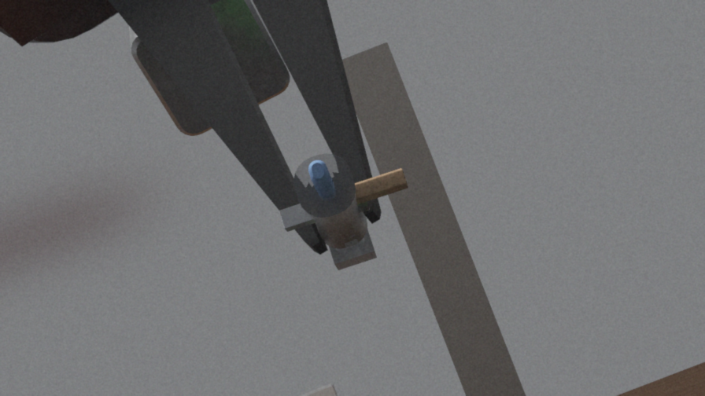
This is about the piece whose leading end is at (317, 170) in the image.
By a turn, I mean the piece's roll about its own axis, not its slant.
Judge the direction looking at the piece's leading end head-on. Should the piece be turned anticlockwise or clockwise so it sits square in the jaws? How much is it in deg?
11° anticlockwise

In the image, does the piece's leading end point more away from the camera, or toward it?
Toward
